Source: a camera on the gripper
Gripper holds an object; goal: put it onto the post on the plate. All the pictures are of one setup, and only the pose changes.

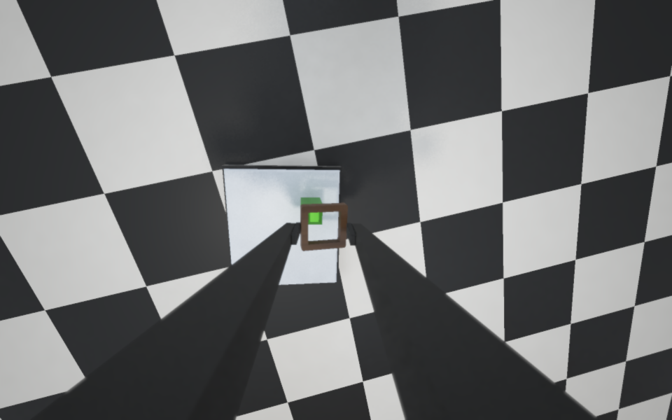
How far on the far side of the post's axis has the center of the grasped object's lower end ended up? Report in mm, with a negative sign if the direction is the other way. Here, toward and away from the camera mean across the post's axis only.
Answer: 4.4
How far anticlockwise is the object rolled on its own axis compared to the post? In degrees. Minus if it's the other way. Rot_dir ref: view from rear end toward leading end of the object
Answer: 0
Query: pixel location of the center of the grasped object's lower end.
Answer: (322, 225)
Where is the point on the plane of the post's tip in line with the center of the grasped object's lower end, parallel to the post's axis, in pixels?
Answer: (321, 222)

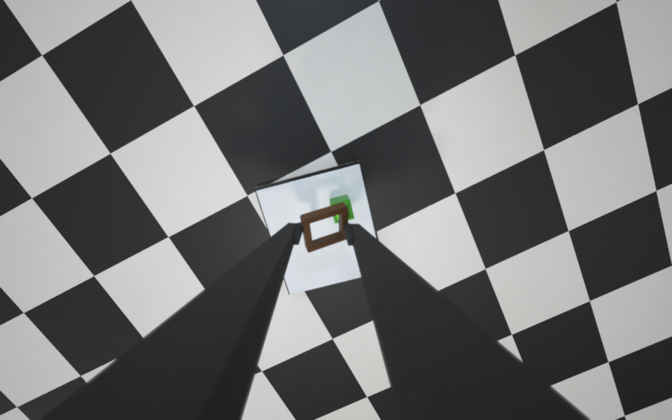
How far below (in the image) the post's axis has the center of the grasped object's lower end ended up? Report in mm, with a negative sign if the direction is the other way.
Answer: 3.6
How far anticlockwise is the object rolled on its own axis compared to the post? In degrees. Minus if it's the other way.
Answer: -6
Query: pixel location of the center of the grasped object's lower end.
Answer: (323, 224)
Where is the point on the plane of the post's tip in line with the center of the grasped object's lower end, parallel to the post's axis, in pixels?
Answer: (323, 219)

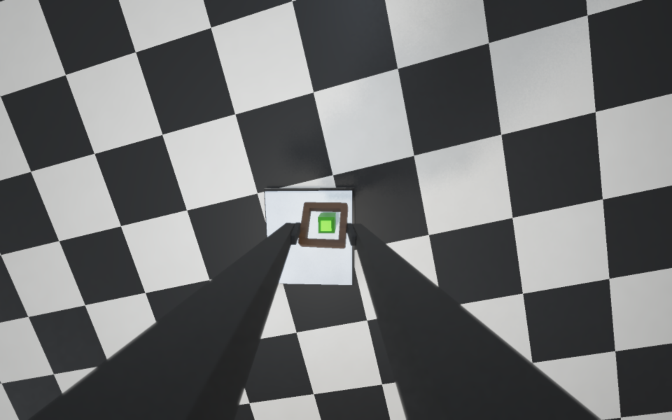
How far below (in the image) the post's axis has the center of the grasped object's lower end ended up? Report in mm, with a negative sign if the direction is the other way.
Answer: -7.7
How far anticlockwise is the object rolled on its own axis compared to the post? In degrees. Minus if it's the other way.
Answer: -2
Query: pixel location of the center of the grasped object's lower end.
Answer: (324, 226)
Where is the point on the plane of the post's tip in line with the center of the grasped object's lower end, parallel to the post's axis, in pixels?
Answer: (330, 213)

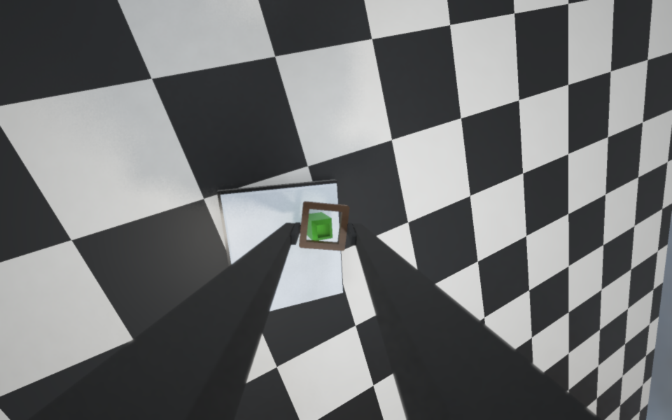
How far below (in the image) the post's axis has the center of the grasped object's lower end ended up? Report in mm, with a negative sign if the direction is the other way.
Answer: -3.6
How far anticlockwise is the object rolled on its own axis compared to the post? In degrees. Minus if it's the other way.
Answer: -11
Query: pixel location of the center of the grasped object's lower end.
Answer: (323, 225)
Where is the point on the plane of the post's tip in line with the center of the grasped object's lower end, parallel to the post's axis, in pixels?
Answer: (321, 223)

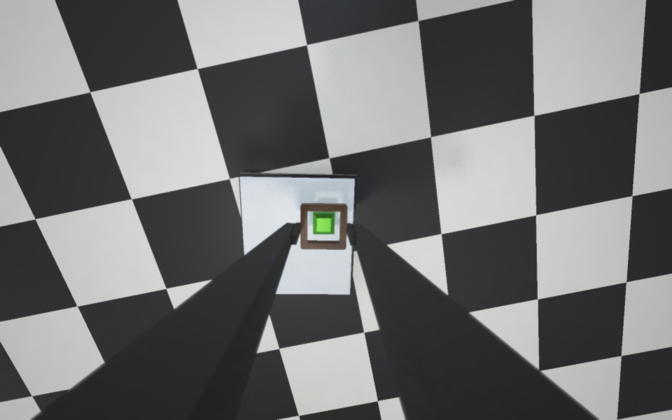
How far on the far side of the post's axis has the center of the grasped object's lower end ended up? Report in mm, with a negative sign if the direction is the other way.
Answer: 0.0
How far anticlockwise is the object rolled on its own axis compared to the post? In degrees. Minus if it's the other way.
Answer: 0
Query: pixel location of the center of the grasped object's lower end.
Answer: (323, 225)
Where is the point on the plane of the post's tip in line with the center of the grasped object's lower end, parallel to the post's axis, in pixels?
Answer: (323, 225)
